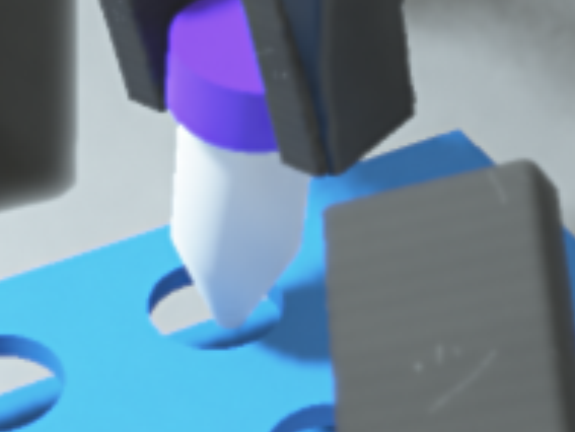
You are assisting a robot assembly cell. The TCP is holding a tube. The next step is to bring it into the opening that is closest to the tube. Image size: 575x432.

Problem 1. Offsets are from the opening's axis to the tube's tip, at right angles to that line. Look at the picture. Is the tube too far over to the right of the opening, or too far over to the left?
right
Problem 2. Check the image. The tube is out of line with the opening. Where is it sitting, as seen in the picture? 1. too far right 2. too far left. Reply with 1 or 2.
1
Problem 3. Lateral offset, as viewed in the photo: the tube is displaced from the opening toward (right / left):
Right
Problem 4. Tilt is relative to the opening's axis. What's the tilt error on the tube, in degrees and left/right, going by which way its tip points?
3.7° left
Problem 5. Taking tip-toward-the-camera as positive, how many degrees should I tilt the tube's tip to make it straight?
3.9 degrees
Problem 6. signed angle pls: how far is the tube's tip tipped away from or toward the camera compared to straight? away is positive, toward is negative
+3.9°
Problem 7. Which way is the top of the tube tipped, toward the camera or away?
toward
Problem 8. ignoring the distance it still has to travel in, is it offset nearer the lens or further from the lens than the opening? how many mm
nearer the lens, 3 mm
